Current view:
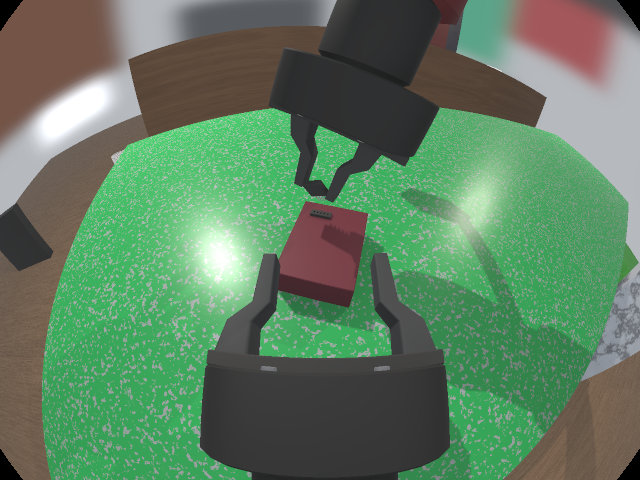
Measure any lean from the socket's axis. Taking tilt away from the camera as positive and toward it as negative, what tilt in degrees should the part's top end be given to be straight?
+12°
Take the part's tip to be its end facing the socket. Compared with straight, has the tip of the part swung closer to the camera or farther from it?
farther
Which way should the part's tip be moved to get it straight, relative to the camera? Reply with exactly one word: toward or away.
toward
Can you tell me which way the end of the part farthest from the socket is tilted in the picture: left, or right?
Left
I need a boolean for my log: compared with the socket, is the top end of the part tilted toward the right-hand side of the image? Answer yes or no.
no
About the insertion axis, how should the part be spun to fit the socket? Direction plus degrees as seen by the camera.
CCW 9°
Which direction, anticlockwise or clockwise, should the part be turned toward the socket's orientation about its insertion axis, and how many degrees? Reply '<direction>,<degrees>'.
anticlockwise,9
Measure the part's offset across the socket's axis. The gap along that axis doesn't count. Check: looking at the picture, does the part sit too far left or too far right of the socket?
Too far right
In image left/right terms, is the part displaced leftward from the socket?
No
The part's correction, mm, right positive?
-2.5 mm
